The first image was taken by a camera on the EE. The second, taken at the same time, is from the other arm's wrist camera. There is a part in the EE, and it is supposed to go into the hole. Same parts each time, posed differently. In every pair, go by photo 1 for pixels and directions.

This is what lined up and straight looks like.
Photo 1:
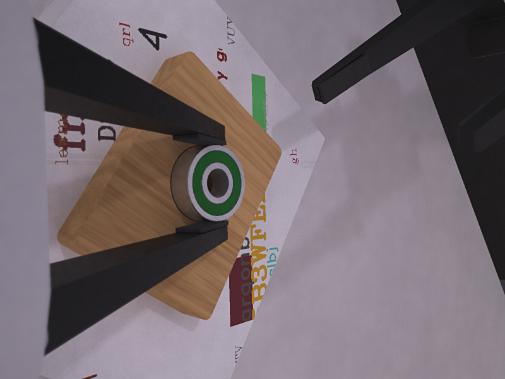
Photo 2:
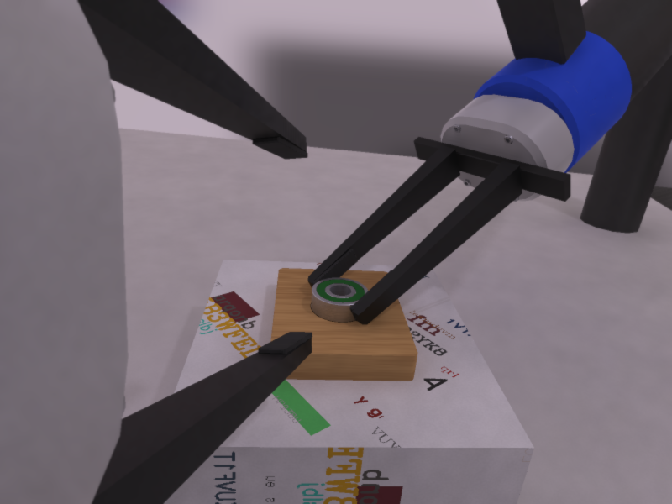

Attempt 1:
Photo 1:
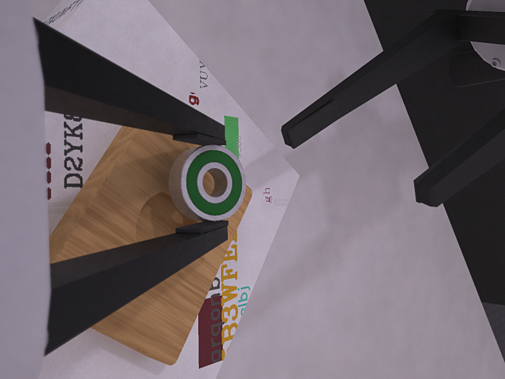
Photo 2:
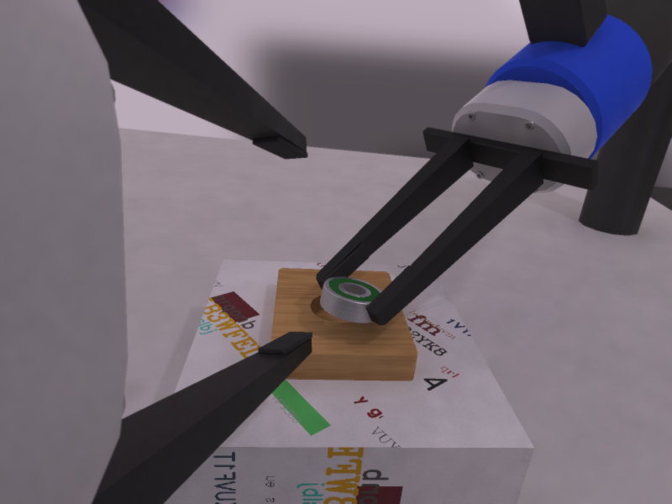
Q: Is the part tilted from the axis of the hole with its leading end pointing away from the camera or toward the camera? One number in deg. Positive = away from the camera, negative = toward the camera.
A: 10

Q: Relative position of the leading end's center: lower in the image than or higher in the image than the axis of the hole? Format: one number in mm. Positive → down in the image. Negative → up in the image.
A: -17

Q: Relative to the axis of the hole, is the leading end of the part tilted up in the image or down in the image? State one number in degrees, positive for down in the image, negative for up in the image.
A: 1

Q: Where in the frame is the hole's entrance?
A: (168, 228)

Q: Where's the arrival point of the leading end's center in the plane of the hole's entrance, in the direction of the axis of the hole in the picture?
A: (184, 184)

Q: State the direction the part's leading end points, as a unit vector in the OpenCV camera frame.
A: [-0.60, 0.04, 0.80]
